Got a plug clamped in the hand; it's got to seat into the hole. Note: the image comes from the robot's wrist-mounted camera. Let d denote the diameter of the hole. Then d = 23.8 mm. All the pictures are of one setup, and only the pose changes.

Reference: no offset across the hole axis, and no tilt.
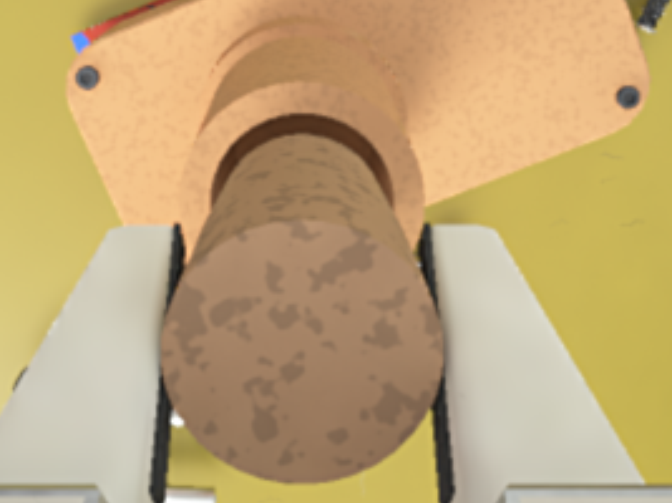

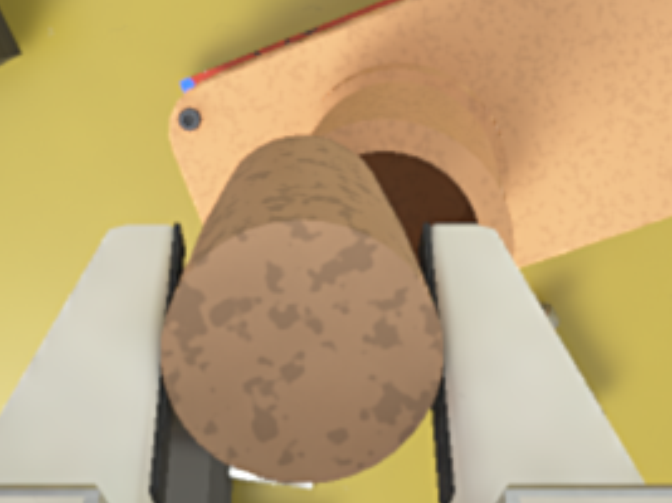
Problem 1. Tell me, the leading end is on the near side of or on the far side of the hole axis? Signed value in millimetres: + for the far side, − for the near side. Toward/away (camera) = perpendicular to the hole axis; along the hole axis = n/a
-0.6
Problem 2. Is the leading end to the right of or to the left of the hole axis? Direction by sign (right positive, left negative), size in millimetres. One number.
-11.1
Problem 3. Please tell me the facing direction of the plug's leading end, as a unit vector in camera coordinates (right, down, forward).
[0.00, -0.16, 0.99]
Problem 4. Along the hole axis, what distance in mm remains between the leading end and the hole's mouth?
2.4 mm

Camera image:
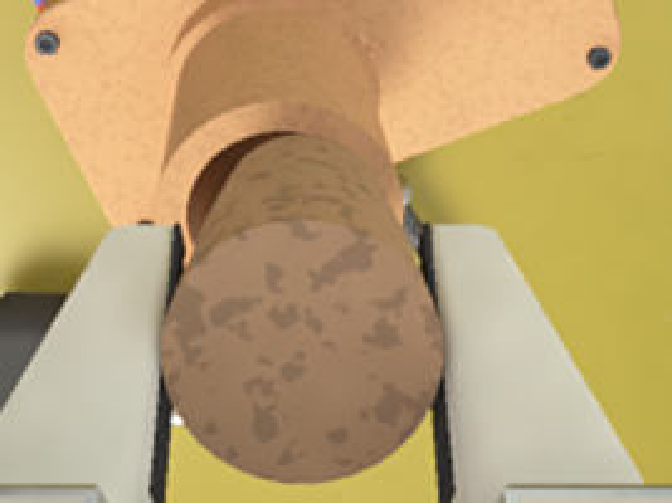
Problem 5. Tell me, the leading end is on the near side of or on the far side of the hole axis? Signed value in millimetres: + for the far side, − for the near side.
-1.4
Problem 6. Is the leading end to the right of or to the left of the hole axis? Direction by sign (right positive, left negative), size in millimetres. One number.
2.8
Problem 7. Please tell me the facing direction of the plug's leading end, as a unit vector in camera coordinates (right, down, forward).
[0.00, -0.16, 0.99]
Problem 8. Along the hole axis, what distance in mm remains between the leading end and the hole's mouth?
2.3 mm

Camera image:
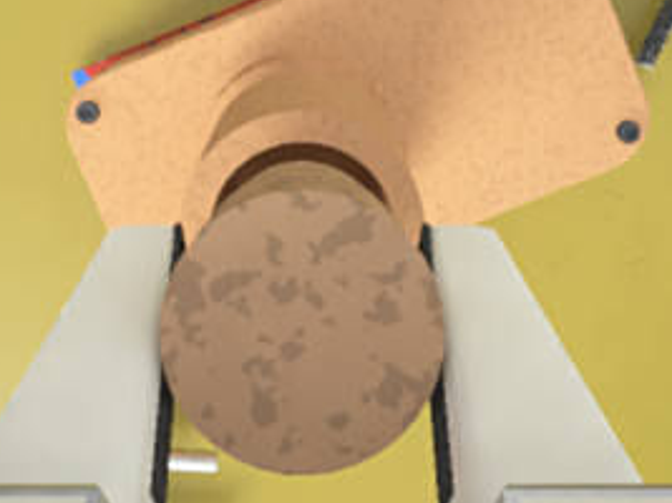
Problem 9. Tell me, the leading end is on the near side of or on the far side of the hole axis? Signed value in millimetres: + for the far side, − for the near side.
0.0
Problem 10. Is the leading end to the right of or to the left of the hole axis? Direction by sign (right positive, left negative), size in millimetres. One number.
0.0
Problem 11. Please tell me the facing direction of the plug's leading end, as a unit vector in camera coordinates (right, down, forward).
[0.00, 0.00, 1.00]
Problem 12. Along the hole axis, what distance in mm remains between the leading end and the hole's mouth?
4.2 mm

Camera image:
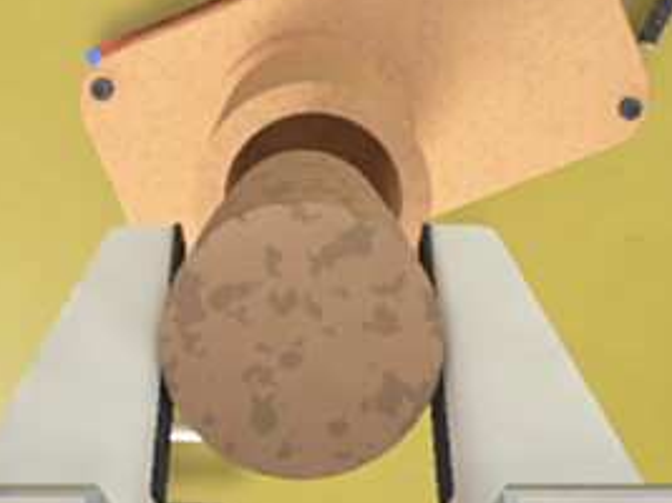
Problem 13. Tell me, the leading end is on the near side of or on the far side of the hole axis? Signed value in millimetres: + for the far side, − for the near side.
1.6
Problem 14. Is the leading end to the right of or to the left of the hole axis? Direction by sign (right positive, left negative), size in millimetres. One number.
-1.3
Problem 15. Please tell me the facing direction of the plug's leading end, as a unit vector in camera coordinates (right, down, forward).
[0.01, -0.07, 1.00]
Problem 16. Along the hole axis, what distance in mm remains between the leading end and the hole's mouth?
8.1 mm

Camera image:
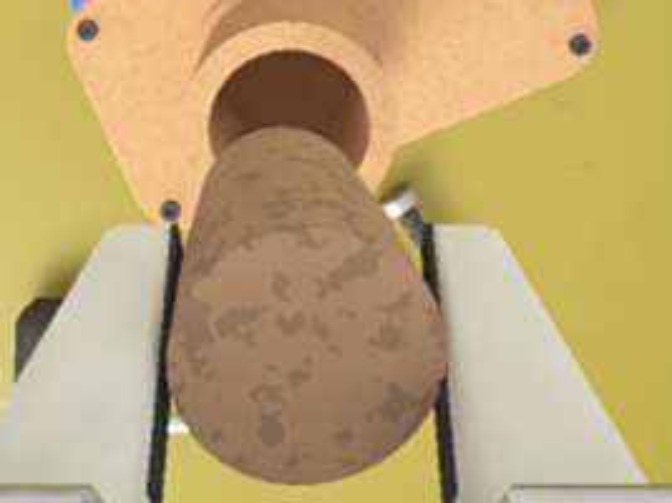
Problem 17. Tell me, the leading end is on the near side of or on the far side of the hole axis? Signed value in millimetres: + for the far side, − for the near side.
3.8
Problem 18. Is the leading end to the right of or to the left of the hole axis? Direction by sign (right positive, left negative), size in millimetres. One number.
-1.7
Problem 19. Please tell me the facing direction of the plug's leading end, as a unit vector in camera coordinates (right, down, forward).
[-0.09, -0.20, 0.98]
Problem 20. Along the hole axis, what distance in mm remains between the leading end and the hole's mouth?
21.4 mm

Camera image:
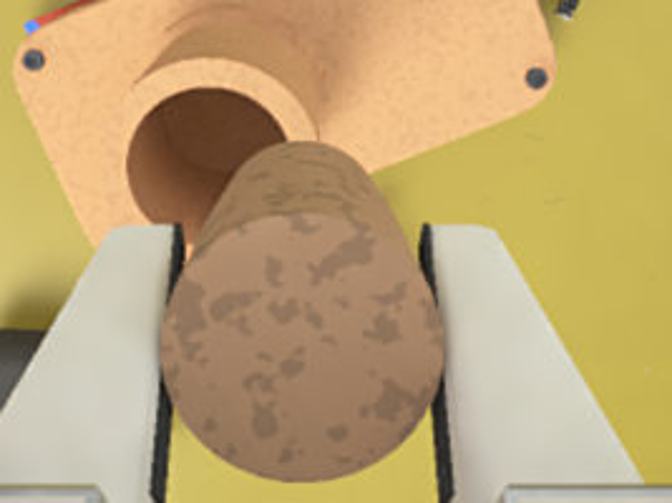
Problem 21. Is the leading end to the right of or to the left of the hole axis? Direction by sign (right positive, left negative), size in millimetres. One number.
13.2
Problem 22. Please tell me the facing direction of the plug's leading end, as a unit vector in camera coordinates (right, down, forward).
[0.00, -0.12, 0.99]
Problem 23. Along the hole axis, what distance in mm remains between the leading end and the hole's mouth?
17.4 mm
